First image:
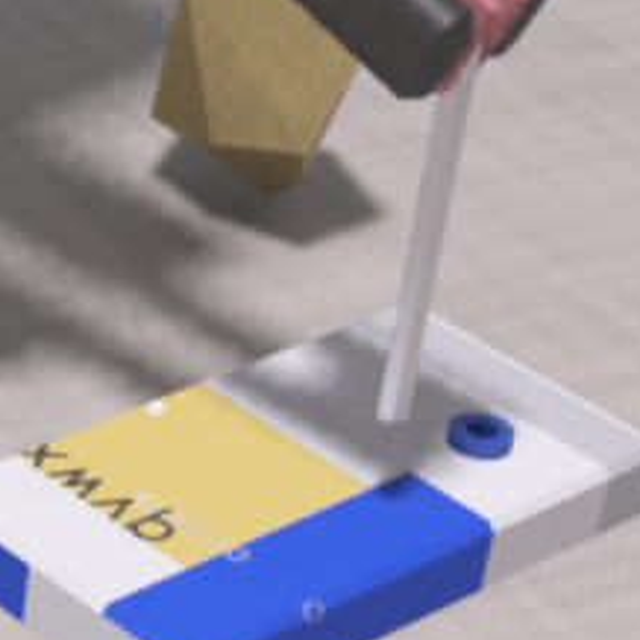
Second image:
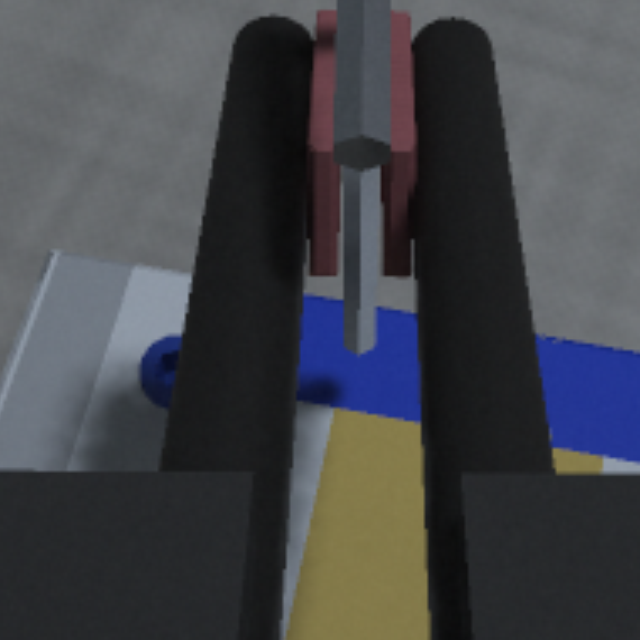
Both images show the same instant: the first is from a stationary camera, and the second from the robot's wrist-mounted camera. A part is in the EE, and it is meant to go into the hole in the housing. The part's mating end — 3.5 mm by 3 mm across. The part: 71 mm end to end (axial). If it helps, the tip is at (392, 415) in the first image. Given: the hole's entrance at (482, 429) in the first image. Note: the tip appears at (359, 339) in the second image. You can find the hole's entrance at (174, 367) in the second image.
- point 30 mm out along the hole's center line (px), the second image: (146, 211)
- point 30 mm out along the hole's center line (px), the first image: (537, 176)

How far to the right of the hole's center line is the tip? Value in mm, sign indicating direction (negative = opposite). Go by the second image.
18

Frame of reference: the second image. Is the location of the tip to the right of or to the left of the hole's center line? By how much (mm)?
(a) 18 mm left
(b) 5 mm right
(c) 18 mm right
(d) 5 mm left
c
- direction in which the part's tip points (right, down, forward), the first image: [-0.07, 0.79, 0.61]

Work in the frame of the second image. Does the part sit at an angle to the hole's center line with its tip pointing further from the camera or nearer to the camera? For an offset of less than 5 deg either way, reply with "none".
none
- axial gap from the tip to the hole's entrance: 9 mm
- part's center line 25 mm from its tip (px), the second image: (360, 202)
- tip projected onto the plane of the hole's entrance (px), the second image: (358, 381)

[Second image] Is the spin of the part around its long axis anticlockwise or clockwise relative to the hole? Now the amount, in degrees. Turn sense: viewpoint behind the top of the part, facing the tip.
10 deg anticlockwise

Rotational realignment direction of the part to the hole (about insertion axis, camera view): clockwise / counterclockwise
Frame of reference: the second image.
clockwise
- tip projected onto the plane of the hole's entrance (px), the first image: (377, 489)

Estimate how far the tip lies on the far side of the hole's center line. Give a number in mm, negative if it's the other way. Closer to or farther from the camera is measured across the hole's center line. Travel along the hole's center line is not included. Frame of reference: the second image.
-4

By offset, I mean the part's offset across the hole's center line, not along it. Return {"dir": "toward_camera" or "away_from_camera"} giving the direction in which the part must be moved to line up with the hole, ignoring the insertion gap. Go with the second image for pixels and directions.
{"dir": "away_from_camera"}
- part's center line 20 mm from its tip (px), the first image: (426, 239)

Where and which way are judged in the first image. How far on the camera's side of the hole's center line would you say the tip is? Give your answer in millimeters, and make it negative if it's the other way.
16

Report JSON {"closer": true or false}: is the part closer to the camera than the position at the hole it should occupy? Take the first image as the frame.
{"closer": true}

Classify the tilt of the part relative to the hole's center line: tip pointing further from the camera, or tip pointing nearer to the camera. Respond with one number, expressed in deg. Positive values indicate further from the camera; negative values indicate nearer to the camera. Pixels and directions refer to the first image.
0
